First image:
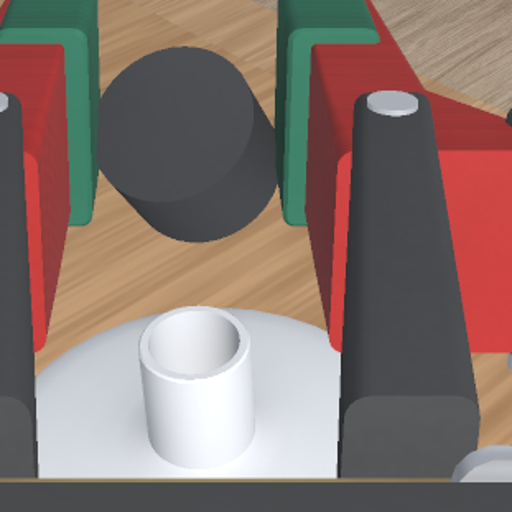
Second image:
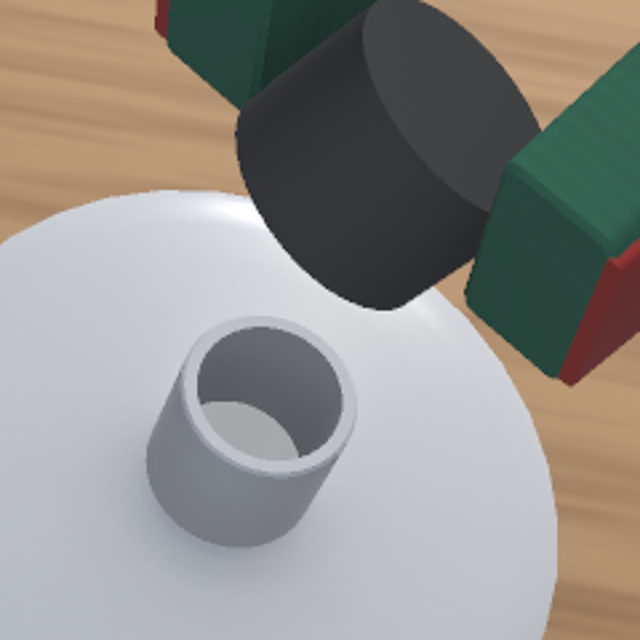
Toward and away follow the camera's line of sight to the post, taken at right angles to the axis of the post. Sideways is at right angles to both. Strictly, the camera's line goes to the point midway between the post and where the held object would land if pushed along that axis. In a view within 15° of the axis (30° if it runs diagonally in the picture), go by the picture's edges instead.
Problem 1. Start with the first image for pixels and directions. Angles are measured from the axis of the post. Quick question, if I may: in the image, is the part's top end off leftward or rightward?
It is off 15° leftward.
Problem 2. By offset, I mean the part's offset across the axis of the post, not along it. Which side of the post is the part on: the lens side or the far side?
the lens side
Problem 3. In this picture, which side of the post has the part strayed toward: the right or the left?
It has strayed toward the right.
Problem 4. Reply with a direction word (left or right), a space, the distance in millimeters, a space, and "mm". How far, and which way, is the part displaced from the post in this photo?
right 3.3 mm
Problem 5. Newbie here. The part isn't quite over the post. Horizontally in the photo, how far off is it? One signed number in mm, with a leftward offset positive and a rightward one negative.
-3.3 mm
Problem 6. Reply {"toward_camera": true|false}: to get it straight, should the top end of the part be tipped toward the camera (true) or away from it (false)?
{"toward_camera": false}
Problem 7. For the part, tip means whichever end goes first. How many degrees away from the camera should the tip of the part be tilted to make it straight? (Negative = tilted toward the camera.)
-31°
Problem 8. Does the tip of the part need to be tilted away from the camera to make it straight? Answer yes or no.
no
